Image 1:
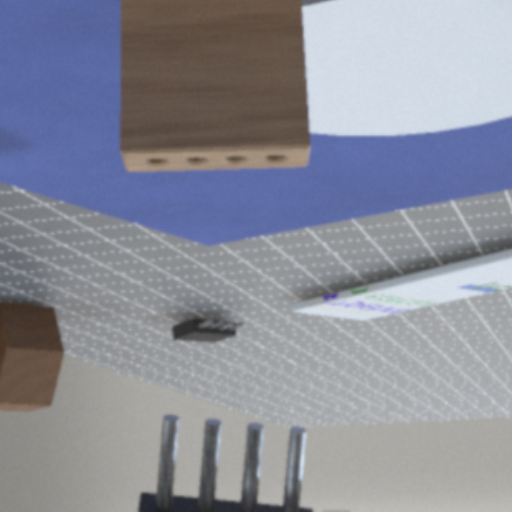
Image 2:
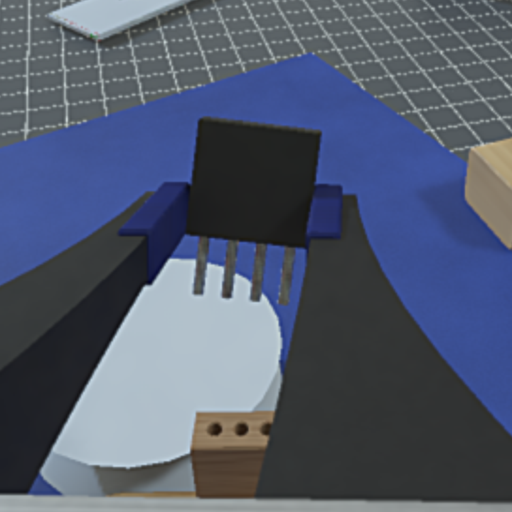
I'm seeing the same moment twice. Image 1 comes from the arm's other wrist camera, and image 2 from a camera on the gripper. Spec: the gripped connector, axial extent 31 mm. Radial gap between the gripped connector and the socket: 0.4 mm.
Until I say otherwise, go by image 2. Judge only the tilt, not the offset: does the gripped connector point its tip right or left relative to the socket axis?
left
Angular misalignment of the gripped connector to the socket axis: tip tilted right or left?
left
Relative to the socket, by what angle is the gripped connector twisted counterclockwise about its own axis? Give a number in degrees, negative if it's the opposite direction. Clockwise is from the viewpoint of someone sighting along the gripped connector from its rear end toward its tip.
-2
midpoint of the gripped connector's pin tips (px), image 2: (240, 298)
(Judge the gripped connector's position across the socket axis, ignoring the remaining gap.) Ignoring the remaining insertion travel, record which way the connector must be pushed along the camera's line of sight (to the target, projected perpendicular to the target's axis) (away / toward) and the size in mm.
Toward, 3.3 mm
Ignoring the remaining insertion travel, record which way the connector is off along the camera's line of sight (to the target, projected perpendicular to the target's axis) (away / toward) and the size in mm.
Away, 3.3 mm
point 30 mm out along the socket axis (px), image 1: (222, 405)
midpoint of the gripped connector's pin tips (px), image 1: (234, 423)
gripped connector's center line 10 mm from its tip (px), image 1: (227, 504)
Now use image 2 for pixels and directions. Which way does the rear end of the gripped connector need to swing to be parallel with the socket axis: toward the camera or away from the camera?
toward
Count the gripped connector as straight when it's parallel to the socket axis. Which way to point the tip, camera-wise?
Away from the camera.
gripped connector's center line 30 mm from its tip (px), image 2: (260, 132)
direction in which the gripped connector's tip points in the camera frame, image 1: [0.08, -0.99, -0.08]
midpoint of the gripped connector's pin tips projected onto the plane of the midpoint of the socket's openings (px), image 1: (226, 167)
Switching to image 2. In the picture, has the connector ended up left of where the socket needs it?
Yes
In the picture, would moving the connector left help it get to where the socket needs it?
No
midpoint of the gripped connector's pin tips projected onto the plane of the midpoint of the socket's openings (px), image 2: (249, 414)
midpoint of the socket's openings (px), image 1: (216, 160)
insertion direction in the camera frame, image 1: [-0.02, -0.91, 0.41]
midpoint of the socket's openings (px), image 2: (254, 428)
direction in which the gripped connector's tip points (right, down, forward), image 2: [-0.12, 0.99, 0.04]
